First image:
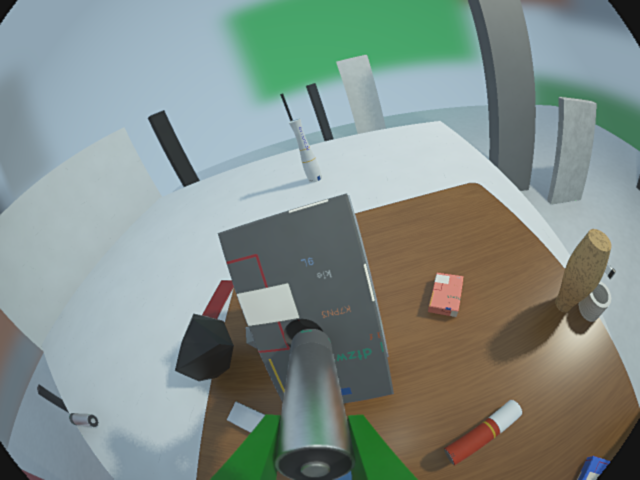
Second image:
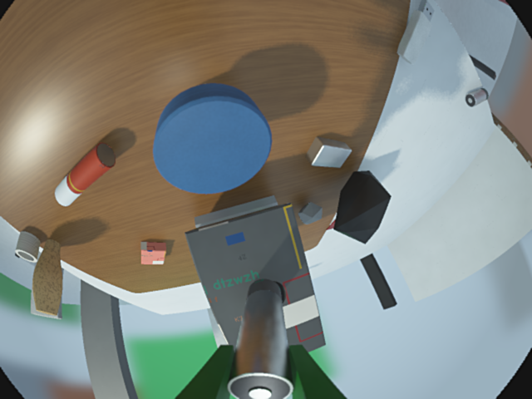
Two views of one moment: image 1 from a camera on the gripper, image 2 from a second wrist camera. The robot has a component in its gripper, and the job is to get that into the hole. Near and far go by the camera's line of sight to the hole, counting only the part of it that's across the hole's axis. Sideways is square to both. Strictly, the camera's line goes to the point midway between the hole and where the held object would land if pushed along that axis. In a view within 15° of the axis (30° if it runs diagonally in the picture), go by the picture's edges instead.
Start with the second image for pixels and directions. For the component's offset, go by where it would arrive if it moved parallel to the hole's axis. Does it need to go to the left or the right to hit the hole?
right
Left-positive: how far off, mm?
2 mm
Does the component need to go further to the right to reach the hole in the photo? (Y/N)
Y
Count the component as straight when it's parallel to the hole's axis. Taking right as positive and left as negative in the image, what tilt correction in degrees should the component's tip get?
-10.5°
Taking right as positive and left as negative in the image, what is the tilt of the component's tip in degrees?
10.5°
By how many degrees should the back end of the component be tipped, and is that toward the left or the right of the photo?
10.5°, toward the right.
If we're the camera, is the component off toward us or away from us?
toward us
